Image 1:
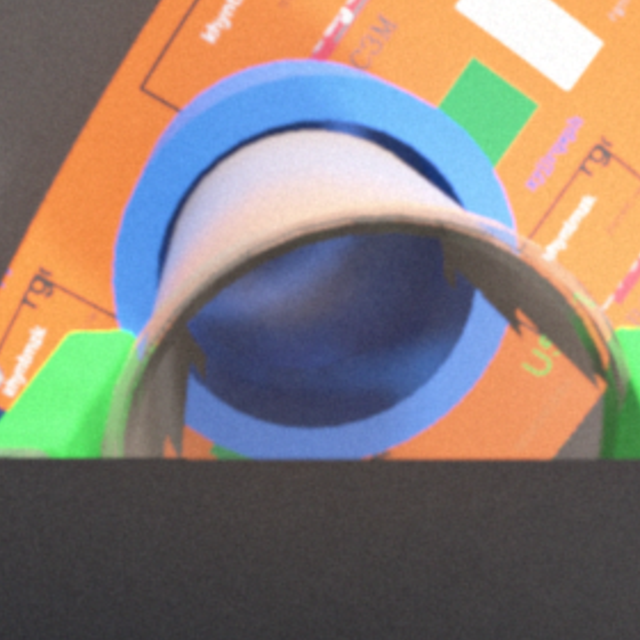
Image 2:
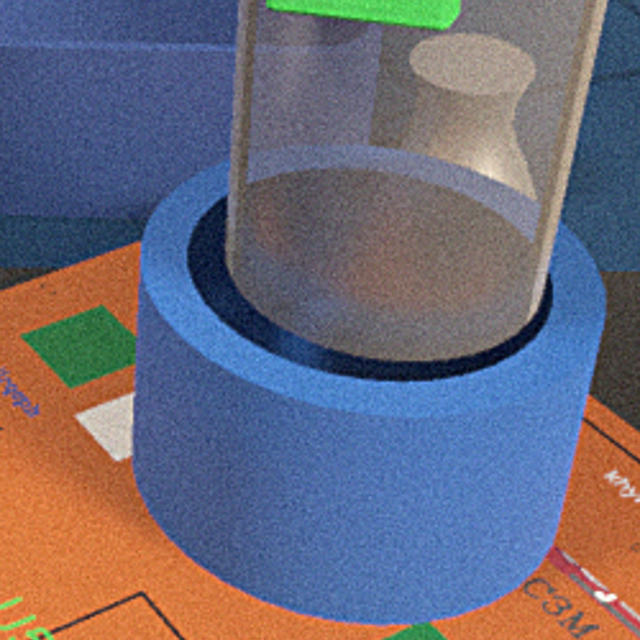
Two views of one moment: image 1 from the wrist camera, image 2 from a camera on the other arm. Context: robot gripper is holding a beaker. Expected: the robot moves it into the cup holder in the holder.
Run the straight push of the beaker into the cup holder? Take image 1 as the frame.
Yes. It's lined up and straight, so slide it straight in.
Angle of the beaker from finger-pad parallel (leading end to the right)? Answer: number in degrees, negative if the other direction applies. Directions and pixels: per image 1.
-13
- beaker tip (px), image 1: [310, 271]
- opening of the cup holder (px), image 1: [319, 281]
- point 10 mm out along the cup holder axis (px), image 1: [327, 303]
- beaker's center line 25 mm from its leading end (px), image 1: [331, 333]
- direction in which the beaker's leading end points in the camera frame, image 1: [-0.22, -0.44, 0.87]
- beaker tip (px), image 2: [380, 262]
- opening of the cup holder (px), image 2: [365, 266]
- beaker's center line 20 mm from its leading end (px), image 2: [397, 134]
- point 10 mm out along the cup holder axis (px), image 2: [373, 203]
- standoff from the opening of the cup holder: 0 mm
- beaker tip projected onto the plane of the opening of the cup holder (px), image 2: [380, 263]
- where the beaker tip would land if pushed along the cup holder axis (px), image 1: [310, 271]
